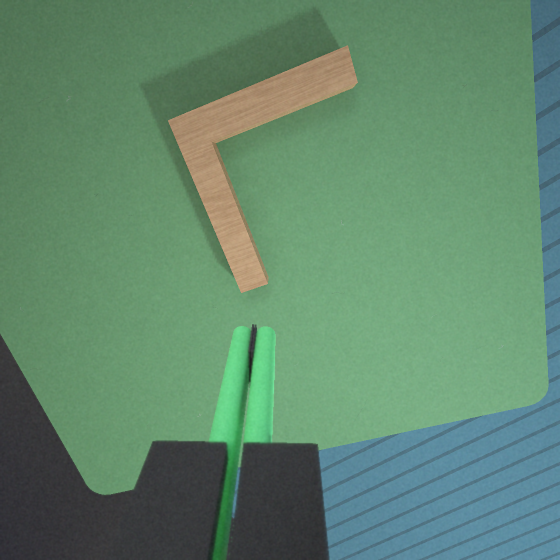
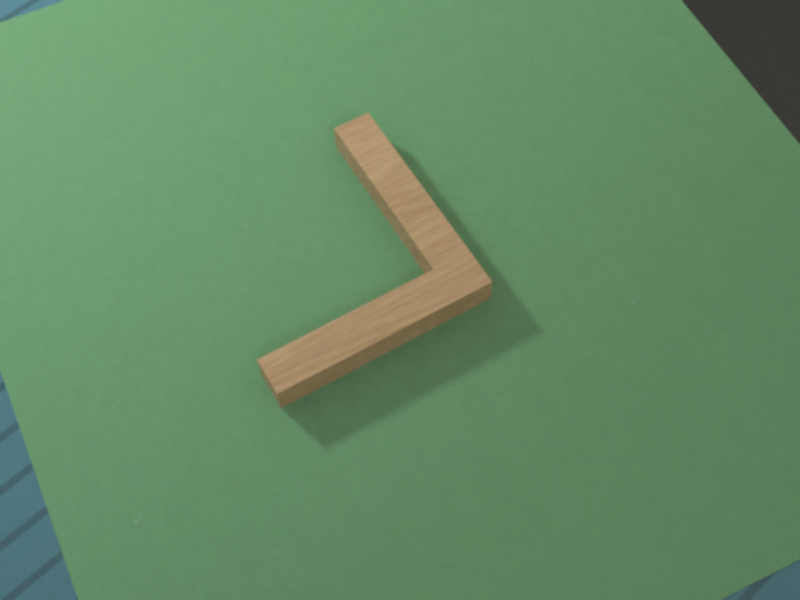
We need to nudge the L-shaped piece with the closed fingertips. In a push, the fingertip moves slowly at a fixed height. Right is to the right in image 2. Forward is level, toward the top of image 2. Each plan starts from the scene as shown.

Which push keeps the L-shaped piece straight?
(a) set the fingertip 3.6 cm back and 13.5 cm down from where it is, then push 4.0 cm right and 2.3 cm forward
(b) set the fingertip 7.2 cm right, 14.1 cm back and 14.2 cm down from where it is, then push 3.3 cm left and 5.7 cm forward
(b)

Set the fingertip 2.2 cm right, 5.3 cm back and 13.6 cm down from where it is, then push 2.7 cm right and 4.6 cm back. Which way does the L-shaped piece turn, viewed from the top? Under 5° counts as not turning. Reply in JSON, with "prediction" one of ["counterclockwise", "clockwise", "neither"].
{"prediction": "neither"}

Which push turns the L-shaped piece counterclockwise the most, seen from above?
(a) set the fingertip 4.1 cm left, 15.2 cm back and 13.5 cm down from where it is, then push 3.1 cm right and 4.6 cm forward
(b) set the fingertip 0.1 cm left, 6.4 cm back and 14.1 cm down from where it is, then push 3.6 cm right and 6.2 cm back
(b)

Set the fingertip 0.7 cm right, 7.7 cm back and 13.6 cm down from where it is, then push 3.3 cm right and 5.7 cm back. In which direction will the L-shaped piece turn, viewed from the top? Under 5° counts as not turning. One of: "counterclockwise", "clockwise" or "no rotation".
counterclockwise

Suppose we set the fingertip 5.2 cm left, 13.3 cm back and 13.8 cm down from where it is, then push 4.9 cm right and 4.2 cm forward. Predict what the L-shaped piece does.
It slides along with almost no turn.

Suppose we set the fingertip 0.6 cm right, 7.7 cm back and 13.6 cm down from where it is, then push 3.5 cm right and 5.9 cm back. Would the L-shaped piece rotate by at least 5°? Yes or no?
Yes

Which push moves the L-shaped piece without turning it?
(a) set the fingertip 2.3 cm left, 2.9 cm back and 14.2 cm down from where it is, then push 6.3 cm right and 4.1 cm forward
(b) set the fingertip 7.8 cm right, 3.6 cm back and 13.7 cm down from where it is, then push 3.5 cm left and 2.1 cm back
(b)

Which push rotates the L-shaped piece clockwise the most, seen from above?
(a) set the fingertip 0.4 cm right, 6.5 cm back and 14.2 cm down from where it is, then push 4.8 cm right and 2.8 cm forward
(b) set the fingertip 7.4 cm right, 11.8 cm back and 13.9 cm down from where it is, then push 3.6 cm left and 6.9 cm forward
(a)
